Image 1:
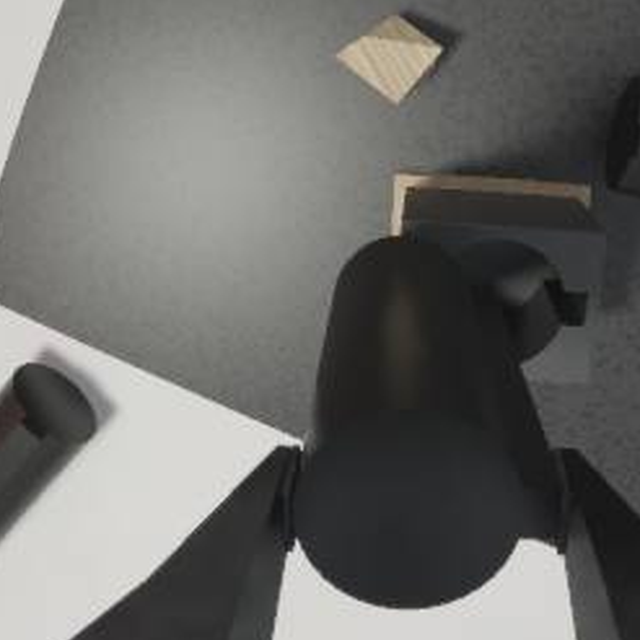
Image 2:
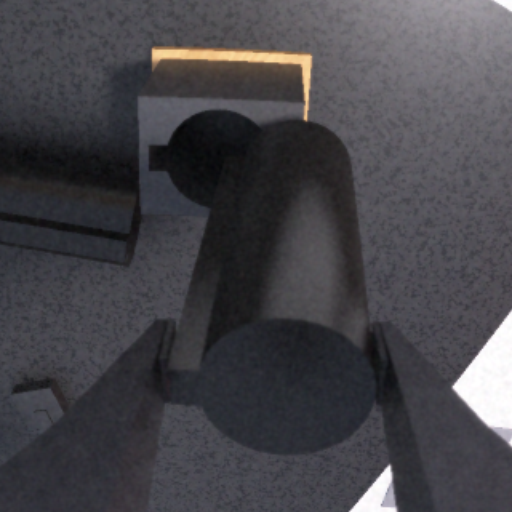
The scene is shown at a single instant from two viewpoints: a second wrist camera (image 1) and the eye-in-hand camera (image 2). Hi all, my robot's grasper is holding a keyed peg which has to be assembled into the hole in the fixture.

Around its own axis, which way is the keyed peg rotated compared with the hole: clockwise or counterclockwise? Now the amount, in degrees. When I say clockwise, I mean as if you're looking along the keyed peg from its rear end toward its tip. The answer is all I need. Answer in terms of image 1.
Counterclockwise, 2 deg
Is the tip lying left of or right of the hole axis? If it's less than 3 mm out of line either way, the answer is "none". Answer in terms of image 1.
Left
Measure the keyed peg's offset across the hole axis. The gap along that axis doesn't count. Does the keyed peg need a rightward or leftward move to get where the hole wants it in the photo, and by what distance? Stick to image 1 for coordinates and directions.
Rightward, 25.5 mm
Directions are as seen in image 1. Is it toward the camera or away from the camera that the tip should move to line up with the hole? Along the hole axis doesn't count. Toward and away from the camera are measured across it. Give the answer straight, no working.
Away
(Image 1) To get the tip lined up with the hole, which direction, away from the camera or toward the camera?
Away
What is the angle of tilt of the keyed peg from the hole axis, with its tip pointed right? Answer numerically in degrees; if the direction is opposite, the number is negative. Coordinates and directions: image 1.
-2
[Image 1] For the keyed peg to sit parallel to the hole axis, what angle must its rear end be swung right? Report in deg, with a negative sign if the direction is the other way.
-2
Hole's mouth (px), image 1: (499, 304)
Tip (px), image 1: (401, 301)
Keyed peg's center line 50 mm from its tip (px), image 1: (403, 371)
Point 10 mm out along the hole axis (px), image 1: (501, 316)
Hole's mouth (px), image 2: (219, 160)
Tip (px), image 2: (297, 170)
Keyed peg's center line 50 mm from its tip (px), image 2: (293, 245)
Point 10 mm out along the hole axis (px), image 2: (216, 172)
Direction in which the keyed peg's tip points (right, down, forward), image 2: [0.04, -0.54, 0.84]
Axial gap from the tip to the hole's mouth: 3.7 mm
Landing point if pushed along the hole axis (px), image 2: (297, 166)
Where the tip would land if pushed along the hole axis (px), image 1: (401, 296)
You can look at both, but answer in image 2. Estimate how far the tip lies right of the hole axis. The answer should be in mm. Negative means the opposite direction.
25.8
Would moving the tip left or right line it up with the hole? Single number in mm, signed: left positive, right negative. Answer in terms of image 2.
25.8
